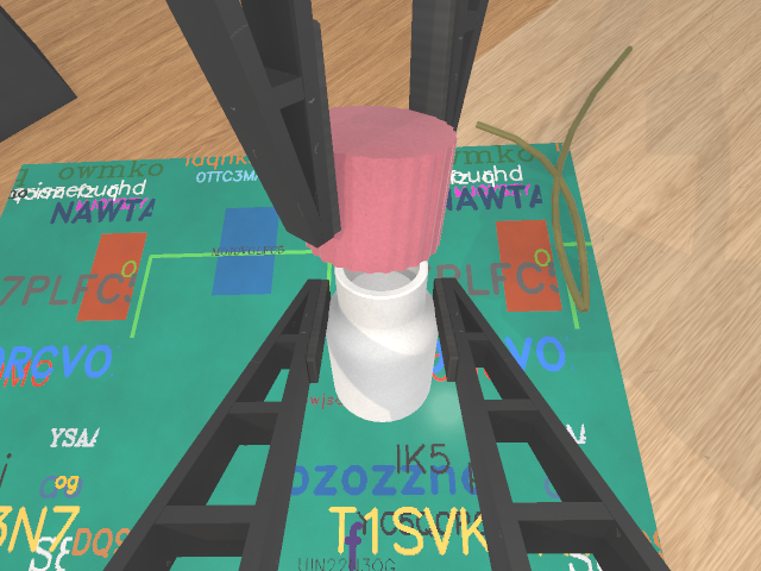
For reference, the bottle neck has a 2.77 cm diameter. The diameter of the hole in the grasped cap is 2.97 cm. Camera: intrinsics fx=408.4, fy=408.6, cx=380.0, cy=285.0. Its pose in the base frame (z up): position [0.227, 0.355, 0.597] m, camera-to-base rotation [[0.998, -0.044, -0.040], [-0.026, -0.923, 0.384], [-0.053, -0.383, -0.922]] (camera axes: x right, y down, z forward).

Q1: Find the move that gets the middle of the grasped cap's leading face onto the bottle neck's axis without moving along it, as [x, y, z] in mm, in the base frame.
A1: [2.2, 6.9, -3.0]
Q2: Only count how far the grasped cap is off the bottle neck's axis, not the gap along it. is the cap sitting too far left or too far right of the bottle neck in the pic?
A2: too far left
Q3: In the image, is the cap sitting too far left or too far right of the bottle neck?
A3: Left
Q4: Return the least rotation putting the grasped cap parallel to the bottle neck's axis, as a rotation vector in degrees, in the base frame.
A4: [6, -3, 1]
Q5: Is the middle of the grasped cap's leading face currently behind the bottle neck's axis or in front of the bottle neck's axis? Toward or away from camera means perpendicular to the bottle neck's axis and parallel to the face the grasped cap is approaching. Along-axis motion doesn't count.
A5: In front
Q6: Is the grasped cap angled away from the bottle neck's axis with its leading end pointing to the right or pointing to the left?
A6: Left
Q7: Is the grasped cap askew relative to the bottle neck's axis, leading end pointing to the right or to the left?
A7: Left
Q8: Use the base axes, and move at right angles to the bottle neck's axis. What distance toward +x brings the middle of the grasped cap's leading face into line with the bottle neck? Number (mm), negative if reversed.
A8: 2.2
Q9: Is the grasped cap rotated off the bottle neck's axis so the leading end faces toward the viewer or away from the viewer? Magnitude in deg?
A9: Toward, 6°
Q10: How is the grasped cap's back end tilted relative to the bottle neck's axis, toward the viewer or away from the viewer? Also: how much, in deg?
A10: Away, 6°
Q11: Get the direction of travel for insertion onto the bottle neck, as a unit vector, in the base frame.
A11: [-0.05, -0.39, -0.92]
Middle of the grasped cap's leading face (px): (372, 232)
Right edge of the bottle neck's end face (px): (426, 263)
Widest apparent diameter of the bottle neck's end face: 90 px
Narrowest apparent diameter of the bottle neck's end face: 60 px
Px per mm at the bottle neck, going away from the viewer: 2.3
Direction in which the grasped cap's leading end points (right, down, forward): [-0.05, 0.78, 0.62]
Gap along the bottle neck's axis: 17.1 mm
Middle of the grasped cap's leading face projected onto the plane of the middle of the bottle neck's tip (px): (373, 281)
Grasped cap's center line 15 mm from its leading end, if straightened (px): (370, 179)
